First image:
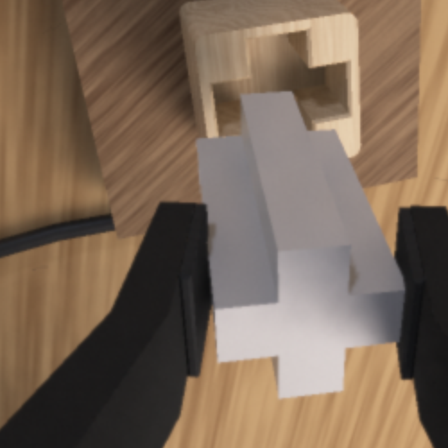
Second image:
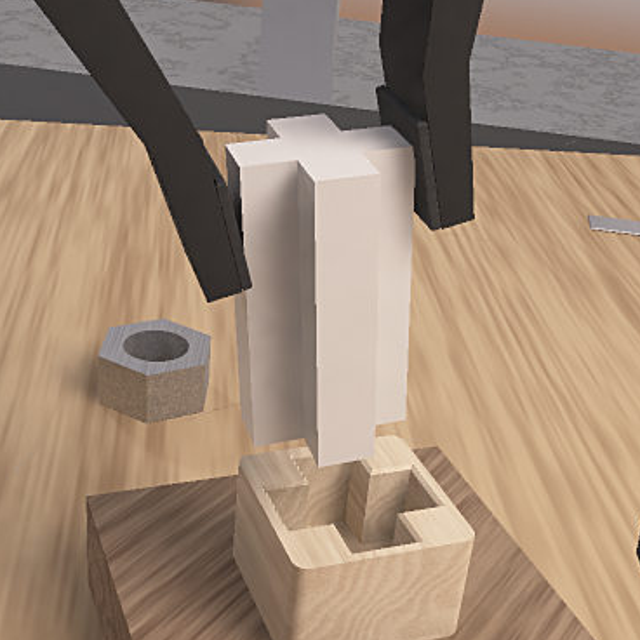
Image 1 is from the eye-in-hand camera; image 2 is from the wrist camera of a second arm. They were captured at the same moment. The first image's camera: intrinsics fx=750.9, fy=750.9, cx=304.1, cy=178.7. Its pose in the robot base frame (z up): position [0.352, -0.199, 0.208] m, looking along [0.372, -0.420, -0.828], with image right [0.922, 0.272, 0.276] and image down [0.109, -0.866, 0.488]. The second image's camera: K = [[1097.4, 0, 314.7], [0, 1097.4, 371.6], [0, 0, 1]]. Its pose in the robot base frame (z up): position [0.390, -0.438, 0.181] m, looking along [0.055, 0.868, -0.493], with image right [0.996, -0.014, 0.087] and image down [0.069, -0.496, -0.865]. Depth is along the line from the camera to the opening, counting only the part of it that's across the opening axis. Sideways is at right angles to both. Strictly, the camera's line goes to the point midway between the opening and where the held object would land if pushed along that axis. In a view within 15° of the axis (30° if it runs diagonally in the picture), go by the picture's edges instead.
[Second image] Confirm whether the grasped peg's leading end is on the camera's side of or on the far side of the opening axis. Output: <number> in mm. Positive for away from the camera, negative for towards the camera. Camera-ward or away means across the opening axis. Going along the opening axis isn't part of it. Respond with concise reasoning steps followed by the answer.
The second image: leading end at (322, 417), opening at (353, 495)
The first image: leading end at (267, 155), opening at (283, 100)
Let g be the gap along the axis, d the offset away from the second image's camera, and s the offset to the right in the second image
s ≈ -7.6 mm
In the second image it looks 13.7 mm out along the axis: 0.81 g + 0.58 d + 0.01 s = 13.7
In the first image it looks 7.9 mm out along the axis: 0.47 g - 0.56 d + 0.68 s = 7.9
Solving: g = 21.1 mm, d = -5.7 mm
So: -5.7
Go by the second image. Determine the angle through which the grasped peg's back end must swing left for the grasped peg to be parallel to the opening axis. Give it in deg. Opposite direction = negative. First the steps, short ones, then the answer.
Leading end at (322, 417)
50 mm back along its center line: (320, 166)
If it were straight, that would be at (350, 162)
The difference has a component of 29.1 px left
At about 6.07 px/mm, that's 29.1 / 6.07 = 4.8 mm
Its back end leans asin(4.8 / 50) = 6° that way, so its leading end points right
So: -6
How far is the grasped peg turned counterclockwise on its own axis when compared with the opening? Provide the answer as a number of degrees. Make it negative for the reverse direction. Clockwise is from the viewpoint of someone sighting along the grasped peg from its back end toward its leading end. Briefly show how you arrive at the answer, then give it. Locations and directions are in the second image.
Across its leading end, its midline runs from (247, 431) to (395, 405)
Matched to the opening, that would run from (249, 434) to (393, 402)
So it's rolled about 4° clockwise
So: -4
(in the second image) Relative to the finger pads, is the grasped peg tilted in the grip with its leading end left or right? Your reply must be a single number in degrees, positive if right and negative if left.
-10
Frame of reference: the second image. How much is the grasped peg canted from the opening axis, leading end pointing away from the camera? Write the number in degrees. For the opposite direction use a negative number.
3
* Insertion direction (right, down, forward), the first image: [-0.28, -0.49, 0.83]
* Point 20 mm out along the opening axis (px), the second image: (363, 411)
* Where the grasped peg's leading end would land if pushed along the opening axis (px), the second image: (313, 507)
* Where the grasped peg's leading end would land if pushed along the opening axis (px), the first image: (245, 114)
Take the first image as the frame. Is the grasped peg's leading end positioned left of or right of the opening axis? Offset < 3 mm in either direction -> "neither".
Left
